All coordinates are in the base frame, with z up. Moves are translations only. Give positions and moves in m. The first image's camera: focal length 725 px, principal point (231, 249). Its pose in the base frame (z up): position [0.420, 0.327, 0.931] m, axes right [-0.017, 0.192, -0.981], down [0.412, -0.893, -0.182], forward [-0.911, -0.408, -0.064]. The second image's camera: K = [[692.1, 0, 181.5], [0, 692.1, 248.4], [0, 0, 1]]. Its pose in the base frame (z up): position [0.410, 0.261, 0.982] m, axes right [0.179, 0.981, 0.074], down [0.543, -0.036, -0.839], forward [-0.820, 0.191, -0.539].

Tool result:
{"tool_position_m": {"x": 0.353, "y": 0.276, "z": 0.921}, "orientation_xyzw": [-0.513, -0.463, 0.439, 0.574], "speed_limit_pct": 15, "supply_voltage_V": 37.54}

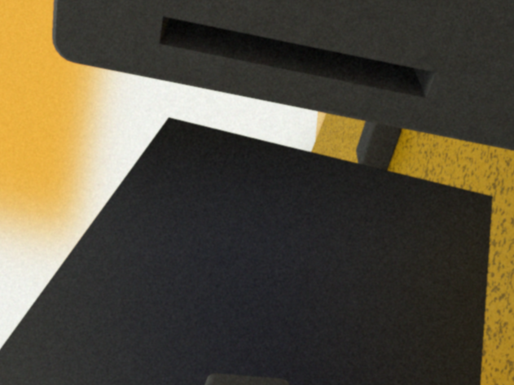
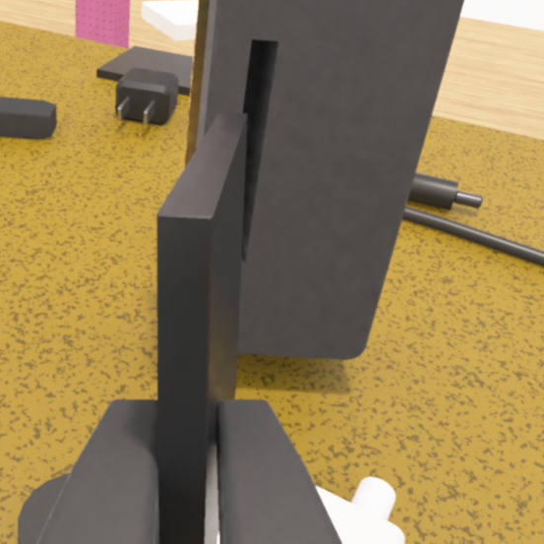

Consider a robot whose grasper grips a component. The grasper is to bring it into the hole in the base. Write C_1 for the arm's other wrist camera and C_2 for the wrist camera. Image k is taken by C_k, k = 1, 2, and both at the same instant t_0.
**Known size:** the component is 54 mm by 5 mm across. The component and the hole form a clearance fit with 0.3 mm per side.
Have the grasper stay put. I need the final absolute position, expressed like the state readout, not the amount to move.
{"x": 0.353, "y": 0.276, "z": 0.921}
